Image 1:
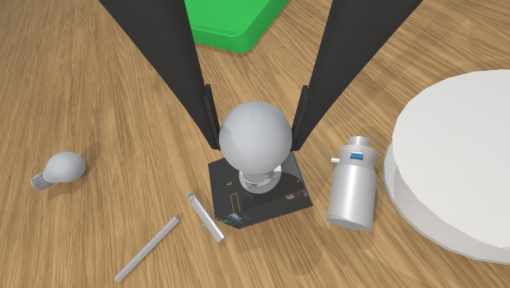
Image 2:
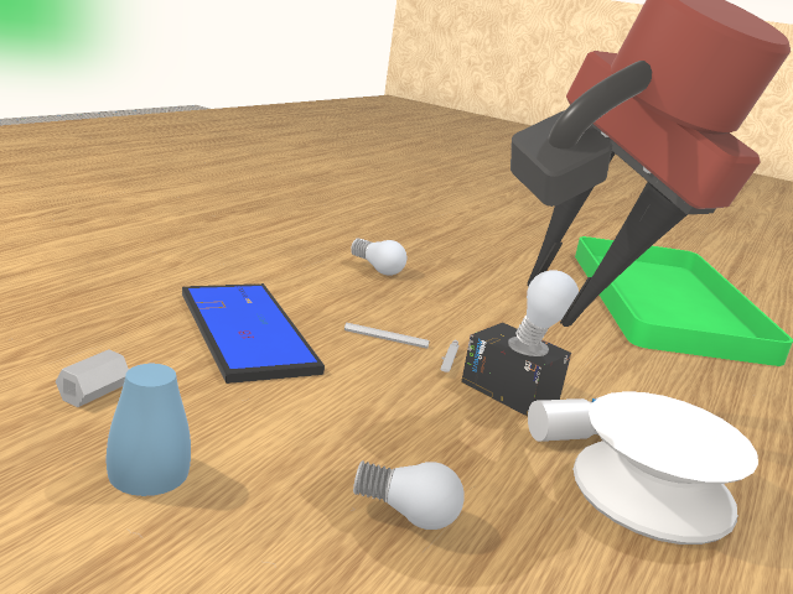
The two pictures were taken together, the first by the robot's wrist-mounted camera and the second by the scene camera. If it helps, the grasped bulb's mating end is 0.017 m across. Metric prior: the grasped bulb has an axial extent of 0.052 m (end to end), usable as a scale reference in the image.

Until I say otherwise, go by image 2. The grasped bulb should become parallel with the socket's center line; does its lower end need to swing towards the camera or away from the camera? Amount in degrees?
13° towards
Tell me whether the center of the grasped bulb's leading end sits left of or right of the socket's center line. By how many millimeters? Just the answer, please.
1.7 mm left
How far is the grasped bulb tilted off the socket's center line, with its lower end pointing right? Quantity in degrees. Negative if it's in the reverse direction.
-15
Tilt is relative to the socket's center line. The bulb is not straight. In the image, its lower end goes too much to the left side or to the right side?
left
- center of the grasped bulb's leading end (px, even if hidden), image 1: (254, 170)
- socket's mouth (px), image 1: (259, 171)
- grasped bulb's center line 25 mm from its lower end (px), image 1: (255, 150)
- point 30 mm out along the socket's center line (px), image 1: (240, 149)
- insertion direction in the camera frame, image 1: [0.34, 0.44, 0.83]
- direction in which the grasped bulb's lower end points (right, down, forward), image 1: [0.01, 0.47, 0.88]
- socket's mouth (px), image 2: (528, 345)
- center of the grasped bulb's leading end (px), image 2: (527, 338)
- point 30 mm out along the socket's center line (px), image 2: (538, 302)
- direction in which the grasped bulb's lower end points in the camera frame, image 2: [-0.32, 0.74, 0.59]
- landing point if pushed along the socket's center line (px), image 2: (525, 344)
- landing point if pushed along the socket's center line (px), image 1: (257, 173)
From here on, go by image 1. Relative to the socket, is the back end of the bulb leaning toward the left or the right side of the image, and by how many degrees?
Toward the right side, 19 degrees
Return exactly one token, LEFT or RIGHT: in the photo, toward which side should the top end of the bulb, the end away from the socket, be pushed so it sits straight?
LEFT
